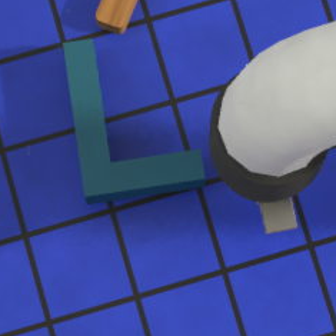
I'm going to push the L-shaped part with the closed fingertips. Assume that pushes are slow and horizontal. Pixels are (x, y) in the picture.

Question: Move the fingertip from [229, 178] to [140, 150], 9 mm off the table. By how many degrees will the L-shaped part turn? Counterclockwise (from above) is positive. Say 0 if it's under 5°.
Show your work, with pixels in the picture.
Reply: In the picture, it goes mostly left.
The center of mass is at [114, 140].
The push's line passes through the center of mass.
Pushing left, through the center of mass, slides it with almost no turn.
Answer: 0
